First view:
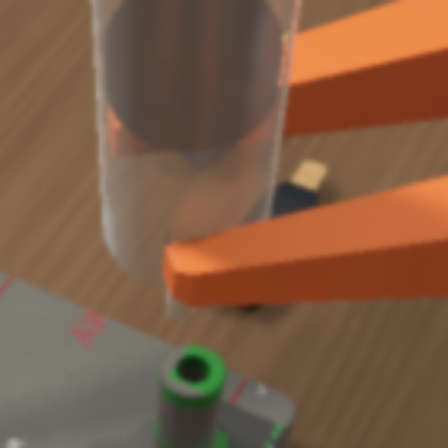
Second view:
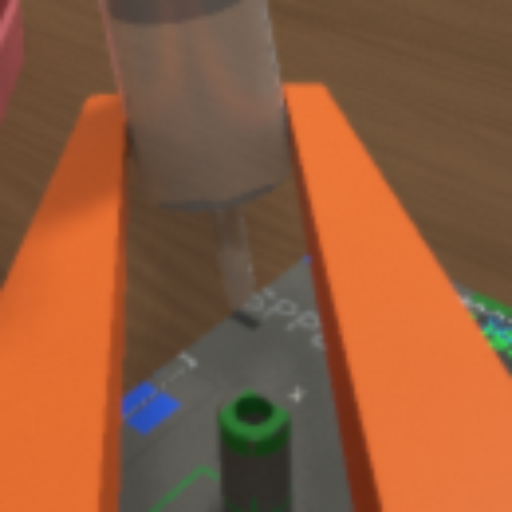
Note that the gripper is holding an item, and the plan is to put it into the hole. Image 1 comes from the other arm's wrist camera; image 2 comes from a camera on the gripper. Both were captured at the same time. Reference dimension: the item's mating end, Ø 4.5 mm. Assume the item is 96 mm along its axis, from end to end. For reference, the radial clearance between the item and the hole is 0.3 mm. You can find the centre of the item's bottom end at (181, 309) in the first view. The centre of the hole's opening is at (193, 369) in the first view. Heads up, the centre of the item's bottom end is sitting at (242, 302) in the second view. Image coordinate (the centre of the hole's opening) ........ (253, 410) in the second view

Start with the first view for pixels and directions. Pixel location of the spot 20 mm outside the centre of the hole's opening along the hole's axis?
(207, 270)
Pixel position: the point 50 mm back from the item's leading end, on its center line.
(194, 22)
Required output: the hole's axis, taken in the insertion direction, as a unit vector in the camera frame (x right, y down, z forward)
[0.00, 0.55, 0.83]
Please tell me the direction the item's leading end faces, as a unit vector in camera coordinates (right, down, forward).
[0.06, 0.42, 0.91]
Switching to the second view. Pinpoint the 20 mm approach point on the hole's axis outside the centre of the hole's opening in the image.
(248, 281)
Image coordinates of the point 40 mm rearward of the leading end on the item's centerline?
(184, 9)
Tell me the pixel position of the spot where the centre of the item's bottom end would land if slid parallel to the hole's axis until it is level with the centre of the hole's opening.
(246, 392)
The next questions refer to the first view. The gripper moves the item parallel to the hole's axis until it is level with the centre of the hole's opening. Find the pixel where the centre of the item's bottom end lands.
(172, 377)
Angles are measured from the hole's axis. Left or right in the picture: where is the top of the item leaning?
Left
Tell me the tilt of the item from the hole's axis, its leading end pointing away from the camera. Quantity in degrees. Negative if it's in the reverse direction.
9.2
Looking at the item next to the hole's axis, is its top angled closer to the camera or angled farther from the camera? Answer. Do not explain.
Closer
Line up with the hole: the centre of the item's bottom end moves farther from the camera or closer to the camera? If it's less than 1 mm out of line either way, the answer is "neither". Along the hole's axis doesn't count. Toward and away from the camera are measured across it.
Farther
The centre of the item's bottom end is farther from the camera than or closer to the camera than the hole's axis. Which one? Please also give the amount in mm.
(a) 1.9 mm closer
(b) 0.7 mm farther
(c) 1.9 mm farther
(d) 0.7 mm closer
a
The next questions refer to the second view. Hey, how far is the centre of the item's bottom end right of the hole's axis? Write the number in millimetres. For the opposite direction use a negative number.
-0.8
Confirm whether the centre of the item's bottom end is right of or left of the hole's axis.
Left
